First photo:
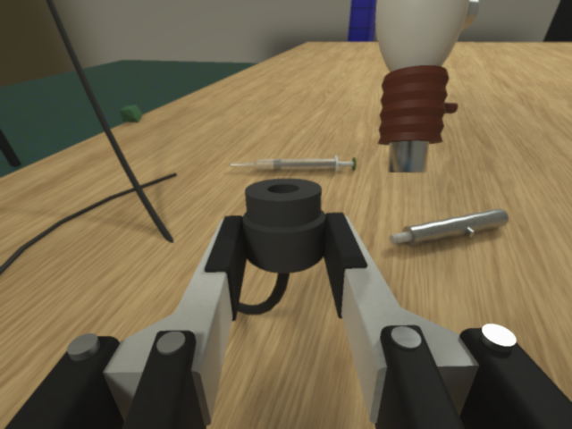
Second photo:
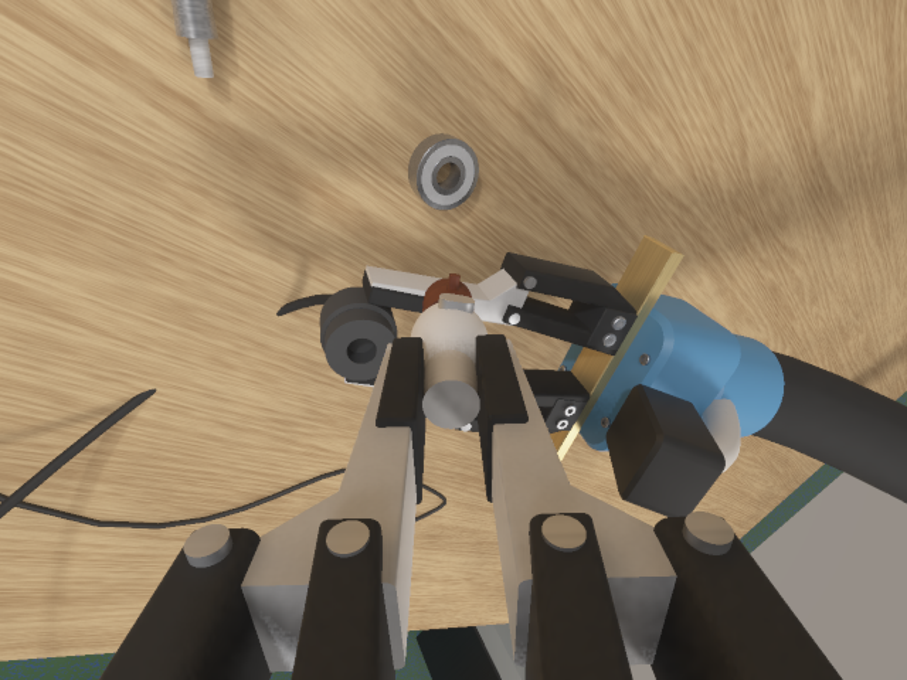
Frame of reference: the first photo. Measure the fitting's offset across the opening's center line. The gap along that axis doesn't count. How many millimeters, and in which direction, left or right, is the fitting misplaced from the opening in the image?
33.6 mm, right

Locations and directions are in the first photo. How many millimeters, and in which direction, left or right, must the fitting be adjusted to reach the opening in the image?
33.6 mm, left

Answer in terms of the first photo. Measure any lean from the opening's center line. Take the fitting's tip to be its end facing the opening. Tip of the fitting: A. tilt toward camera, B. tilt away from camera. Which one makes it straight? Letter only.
B

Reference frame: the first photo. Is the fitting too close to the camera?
Yes.
